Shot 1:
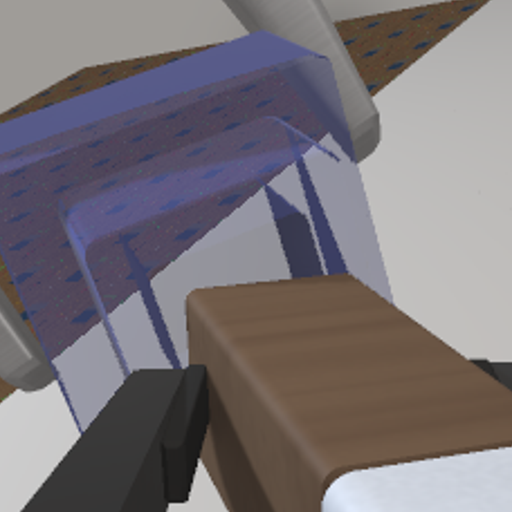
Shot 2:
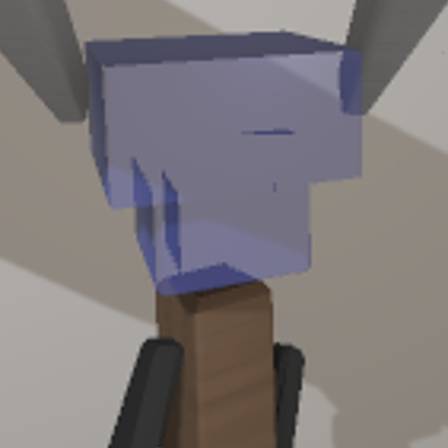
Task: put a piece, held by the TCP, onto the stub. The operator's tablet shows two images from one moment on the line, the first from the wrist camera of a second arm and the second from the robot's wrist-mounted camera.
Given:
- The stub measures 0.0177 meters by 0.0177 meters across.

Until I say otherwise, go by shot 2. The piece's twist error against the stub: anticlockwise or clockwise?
The twist error is clockwise.
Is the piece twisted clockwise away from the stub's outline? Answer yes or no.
Yes
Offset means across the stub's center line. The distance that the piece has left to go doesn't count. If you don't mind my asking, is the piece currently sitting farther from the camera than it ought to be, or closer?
closer
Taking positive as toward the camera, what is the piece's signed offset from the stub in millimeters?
+2.9 mm
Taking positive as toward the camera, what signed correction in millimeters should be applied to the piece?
-2.9 mm
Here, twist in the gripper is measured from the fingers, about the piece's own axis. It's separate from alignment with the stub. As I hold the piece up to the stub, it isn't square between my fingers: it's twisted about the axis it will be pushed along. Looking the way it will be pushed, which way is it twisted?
Counterclockwise
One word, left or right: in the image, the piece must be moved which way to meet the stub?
left
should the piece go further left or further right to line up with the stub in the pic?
further left
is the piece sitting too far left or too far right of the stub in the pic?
too far right
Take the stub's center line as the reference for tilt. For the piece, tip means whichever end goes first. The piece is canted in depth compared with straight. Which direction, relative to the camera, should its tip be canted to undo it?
Toward the camera
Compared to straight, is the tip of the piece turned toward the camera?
No
